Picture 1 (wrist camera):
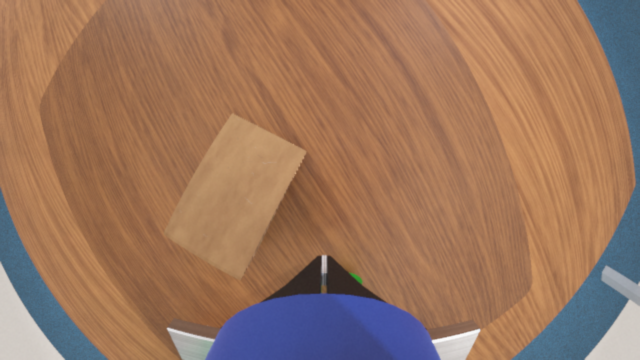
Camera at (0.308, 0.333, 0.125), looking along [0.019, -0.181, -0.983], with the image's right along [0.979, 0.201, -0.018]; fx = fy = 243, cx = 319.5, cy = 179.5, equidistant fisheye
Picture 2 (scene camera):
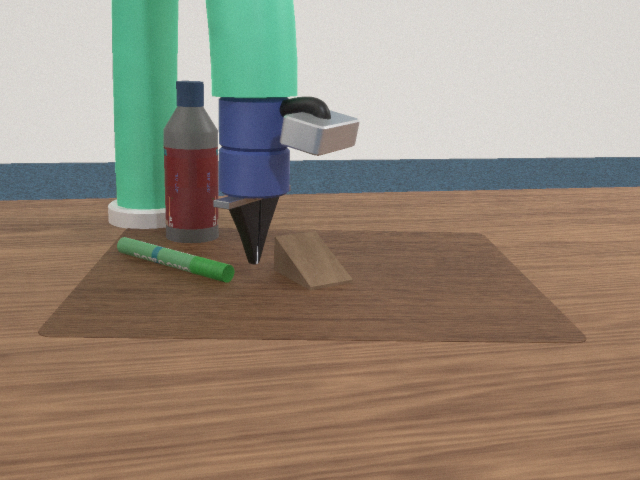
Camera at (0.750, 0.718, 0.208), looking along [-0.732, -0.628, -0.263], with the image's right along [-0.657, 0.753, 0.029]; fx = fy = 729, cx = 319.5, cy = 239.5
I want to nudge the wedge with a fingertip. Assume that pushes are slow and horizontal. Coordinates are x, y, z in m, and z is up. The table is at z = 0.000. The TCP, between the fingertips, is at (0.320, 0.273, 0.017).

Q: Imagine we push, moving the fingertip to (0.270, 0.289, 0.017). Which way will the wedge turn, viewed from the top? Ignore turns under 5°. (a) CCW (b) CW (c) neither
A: c

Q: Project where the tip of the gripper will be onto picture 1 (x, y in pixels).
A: (229, 211)

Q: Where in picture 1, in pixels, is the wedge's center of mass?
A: (230, 205)

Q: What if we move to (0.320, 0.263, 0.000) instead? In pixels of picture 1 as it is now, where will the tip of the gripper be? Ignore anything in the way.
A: (320, 261)

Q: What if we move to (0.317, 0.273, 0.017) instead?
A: (318, 260)

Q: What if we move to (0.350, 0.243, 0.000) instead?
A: (360, 295)

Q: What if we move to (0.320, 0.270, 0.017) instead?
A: (322, 267)
